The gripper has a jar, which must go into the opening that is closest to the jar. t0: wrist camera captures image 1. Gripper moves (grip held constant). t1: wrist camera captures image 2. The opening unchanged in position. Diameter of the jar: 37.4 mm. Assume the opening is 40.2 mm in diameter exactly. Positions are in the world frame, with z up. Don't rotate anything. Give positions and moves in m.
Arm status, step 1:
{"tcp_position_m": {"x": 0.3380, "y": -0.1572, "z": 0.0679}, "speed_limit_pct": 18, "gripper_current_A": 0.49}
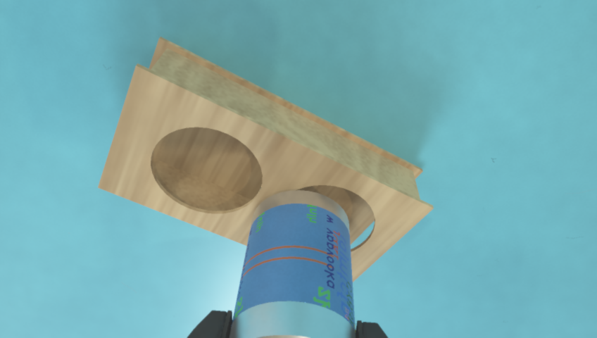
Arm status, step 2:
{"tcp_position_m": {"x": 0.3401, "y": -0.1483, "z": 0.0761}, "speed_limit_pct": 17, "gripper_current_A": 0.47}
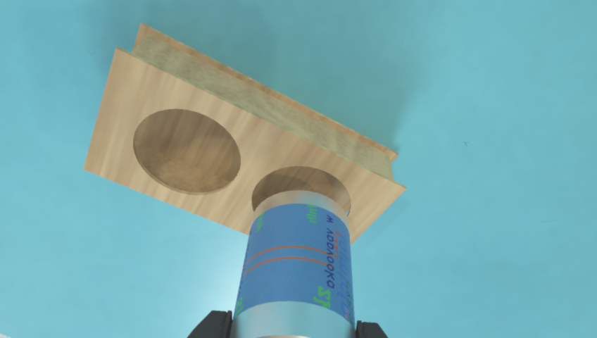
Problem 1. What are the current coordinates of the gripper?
{"x": 0.3401, "y": -0.1483, "z": 0.0761}
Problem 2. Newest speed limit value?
17%
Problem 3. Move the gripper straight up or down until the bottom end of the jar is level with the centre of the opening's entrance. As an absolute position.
{"x": 0.3401, "y": -0.1483, "z": 0.0677}
